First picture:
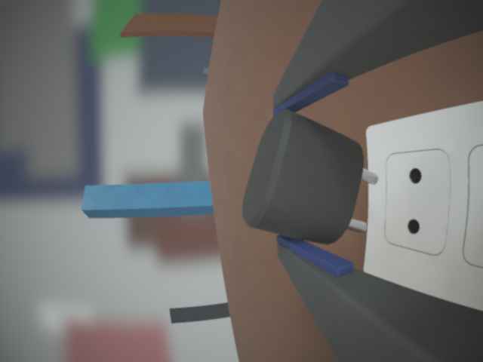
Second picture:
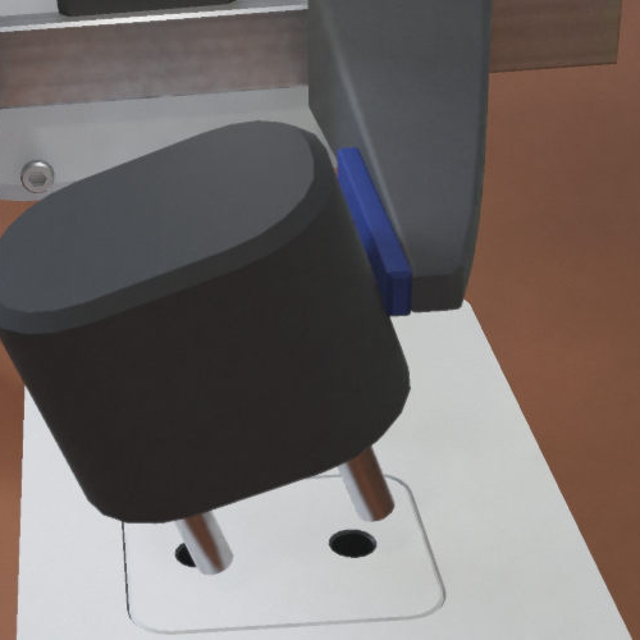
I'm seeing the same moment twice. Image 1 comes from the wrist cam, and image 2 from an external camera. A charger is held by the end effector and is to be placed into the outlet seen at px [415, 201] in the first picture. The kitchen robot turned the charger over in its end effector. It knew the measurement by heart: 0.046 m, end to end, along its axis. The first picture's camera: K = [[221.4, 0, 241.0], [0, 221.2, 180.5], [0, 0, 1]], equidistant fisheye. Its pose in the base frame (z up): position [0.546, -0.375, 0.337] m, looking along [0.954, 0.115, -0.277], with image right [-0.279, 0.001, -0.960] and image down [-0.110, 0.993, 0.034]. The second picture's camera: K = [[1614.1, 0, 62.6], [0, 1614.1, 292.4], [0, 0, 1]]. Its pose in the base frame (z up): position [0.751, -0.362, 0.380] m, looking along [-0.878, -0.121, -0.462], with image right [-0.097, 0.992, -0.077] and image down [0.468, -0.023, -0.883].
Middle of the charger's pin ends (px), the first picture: x=370, y=203
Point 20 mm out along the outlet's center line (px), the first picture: x=385, y=207
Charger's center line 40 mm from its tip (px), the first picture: x=278, y=171
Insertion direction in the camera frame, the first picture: [0.96, -0.03, 0.28]
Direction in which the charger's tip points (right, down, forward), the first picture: [0.94, 0.29, 0.18]
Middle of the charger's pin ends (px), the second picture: x=296, y=537
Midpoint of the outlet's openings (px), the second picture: x=275, y=548
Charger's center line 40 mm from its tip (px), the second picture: x=168, y=259
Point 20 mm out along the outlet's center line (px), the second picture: x=272, y=410
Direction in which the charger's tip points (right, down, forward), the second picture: [0.39, 0.77, 0.50]
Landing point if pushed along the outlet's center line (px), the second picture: x=297, y=621
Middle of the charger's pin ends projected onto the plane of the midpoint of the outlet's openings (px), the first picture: x=387, y=201

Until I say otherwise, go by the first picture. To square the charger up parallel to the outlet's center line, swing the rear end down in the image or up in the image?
Down

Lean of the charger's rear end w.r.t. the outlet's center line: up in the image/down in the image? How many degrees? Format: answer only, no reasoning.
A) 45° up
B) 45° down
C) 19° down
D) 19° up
D

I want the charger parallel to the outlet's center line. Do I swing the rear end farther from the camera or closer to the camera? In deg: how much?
Closer, 1°

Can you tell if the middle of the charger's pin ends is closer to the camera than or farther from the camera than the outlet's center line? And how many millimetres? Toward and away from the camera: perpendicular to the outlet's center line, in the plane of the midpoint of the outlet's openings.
Farther, 13.9 mm

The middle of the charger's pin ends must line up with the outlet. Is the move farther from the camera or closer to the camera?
Closer

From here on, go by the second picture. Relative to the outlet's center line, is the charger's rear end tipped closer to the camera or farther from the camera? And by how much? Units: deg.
Closer, 7°

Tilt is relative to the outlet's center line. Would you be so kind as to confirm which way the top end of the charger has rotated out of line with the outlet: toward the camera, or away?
Toward
